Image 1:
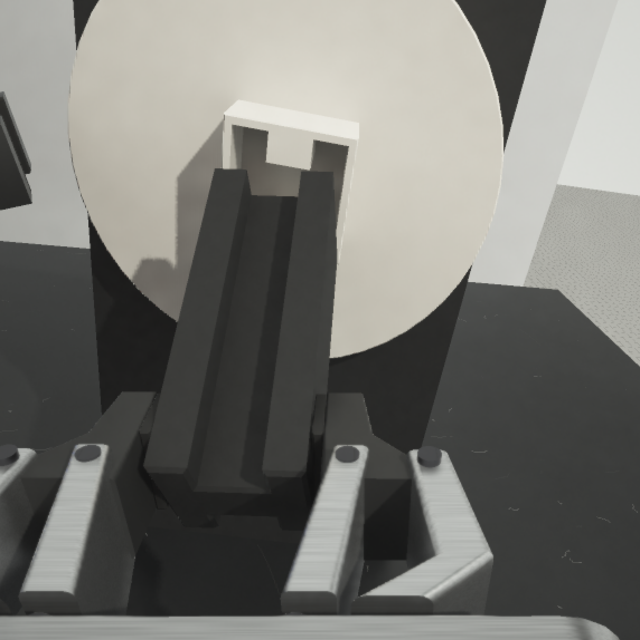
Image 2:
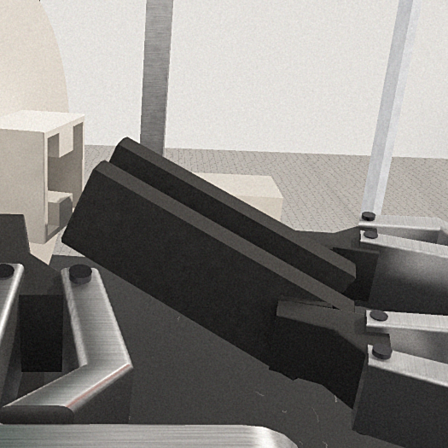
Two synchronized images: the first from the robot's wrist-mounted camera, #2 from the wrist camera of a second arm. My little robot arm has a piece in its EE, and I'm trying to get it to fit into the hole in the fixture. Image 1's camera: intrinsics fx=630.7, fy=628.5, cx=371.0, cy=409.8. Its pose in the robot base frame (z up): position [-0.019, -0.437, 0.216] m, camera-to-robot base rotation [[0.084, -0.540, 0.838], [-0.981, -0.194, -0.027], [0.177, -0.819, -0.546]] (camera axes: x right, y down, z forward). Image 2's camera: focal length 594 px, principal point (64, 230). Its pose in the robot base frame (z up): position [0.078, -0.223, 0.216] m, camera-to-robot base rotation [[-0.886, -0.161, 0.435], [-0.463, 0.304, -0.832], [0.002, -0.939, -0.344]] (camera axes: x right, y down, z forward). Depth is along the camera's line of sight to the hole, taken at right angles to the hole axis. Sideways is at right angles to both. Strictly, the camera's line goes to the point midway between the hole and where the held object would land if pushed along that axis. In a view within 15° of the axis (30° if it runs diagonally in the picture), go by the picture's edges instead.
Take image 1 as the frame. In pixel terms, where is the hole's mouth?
(285, 194)
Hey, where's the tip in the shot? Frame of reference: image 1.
(280, 214)
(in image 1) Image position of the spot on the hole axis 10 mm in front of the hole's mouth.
(281, 203)
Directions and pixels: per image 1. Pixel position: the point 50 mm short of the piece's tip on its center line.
(260, 354)
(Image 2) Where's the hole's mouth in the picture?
(66, 176)
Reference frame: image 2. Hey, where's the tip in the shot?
(92, 187)
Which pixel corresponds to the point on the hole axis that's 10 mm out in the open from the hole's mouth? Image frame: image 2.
(92, 179)
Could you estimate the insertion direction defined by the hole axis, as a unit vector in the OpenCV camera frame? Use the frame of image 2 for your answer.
[-0.93, -0.13, 0.35]
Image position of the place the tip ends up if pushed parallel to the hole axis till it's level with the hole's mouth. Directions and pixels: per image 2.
(66, 184)
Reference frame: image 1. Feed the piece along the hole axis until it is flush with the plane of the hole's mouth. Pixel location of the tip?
(284, 204)
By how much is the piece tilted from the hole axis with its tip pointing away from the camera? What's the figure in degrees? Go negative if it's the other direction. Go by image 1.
-24
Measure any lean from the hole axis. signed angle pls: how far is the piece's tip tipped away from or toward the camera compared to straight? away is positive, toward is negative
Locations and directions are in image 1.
-24°
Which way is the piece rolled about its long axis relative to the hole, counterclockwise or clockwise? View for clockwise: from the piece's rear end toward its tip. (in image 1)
counterclockwise
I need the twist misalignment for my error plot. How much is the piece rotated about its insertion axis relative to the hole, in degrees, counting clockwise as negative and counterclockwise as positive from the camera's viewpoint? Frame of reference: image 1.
9°
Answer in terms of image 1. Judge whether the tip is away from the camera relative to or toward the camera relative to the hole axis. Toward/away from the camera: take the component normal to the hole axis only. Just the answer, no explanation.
away
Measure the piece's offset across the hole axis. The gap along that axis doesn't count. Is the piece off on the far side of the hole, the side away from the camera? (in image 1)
Yes
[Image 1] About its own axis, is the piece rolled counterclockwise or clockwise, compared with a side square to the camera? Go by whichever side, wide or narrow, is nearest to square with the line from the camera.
counterclockwise
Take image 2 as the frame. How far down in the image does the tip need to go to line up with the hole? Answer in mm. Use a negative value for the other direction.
-2.9
